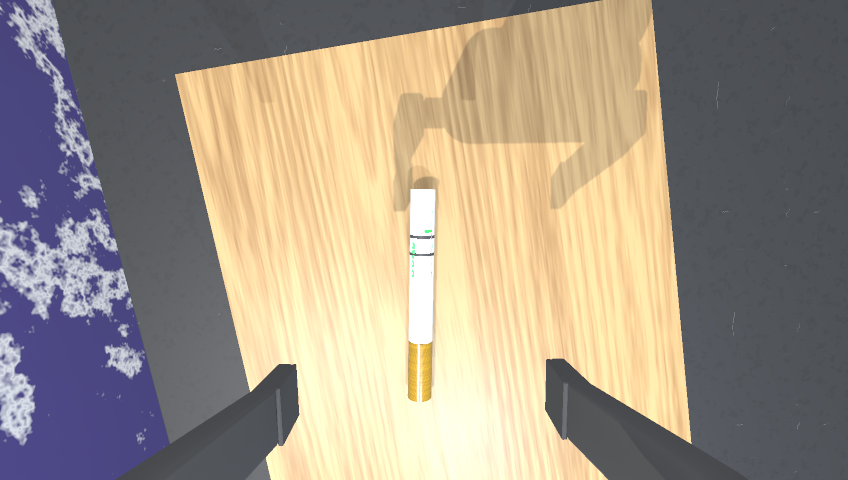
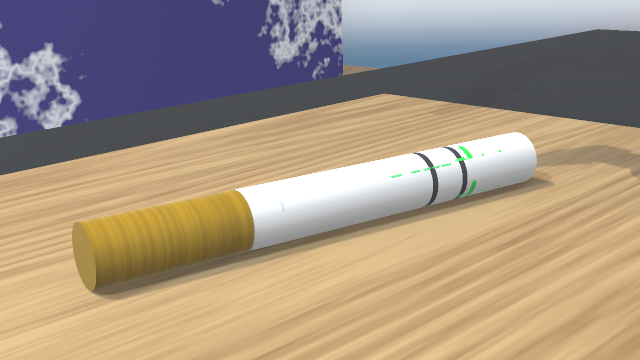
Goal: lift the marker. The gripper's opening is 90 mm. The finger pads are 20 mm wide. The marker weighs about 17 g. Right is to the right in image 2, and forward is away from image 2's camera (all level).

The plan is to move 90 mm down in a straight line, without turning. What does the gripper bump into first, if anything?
Nothing
